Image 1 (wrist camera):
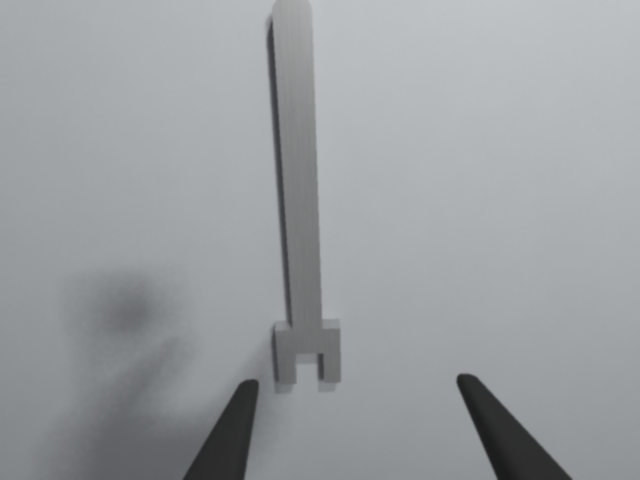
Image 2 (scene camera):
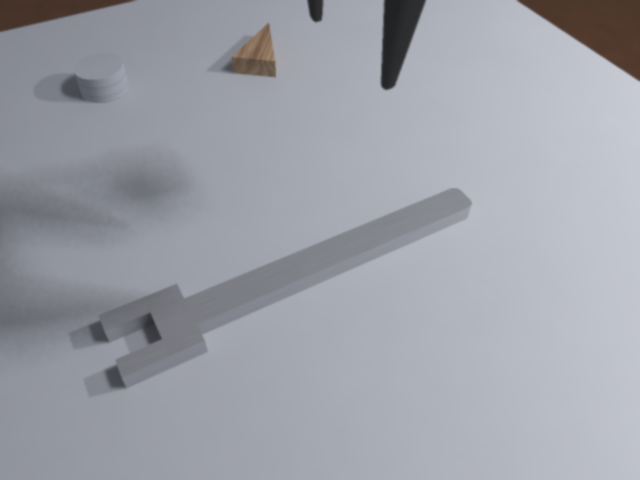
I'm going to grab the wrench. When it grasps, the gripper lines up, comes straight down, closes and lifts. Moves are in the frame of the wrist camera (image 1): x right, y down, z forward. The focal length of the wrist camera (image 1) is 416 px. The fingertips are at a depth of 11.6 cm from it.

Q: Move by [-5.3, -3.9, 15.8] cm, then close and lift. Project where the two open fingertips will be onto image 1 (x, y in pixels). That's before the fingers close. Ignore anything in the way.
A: [213, 241] and [297, 239]

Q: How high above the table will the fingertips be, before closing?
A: 0.8 cm

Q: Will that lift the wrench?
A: No.
